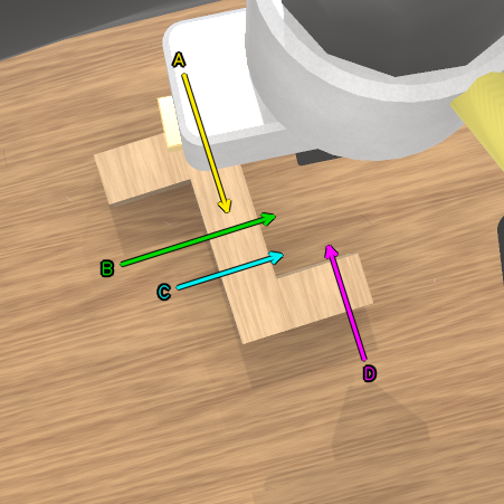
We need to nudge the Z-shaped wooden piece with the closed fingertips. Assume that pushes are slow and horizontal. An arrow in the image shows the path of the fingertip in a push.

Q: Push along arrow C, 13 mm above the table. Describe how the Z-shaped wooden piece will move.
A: It slides, and turns counterclockwise by about 20° (seen from above).
